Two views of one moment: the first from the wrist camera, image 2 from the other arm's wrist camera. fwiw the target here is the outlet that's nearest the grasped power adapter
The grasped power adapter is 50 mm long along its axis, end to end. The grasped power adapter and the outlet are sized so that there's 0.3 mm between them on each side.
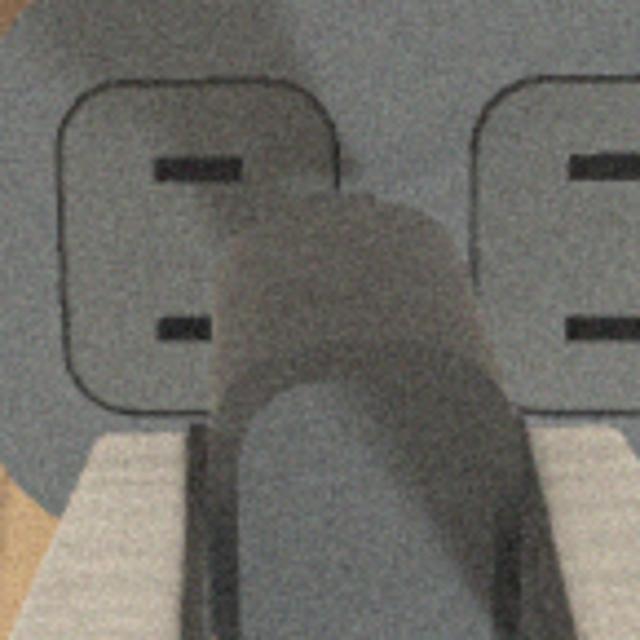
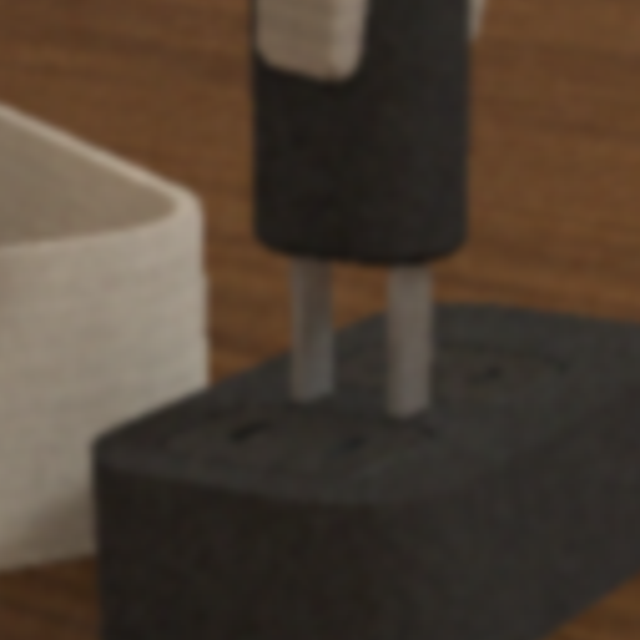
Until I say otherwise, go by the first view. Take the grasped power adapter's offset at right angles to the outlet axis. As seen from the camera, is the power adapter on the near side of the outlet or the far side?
far
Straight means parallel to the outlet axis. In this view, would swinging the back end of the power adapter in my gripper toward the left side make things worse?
No
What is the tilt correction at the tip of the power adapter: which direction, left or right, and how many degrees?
Right, 2.6°
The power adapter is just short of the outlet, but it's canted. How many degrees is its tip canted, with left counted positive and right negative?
+2.6°
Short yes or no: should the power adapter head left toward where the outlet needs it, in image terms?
Yes
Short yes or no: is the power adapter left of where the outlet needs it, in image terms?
No
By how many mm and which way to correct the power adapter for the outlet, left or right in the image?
10.3 mm left
